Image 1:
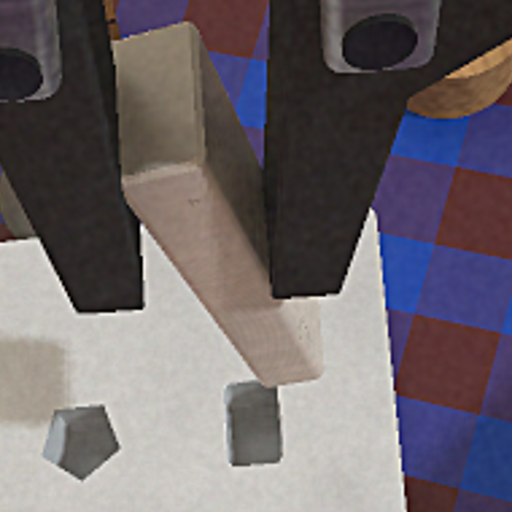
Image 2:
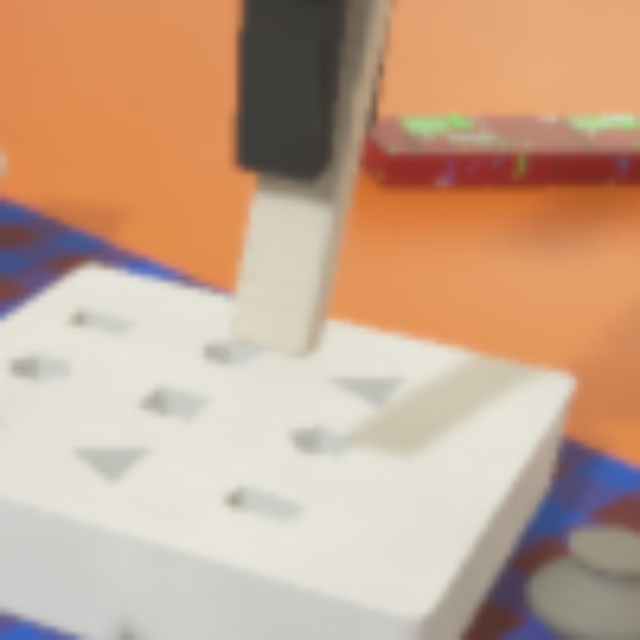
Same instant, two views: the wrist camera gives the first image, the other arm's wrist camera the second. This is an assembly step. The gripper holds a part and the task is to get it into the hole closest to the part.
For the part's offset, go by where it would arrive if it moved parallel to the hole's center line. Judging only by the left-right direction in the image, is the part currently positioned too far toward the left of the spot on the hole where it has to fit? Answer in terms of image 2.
Yes
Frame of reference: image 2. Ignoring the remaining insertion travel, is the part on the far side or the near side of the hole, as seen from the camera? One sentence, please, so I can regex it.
It is on the near side.
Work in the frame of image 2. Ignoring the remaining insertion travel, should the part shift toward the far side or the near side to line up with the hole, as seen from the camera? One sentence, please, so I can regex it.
It should shift toward the far side.
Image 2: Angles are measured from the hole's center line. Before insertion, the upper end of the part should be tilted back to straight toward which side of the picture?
Left
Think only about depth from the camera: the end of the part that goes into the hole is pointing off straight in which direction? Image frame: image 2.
Toward the camera
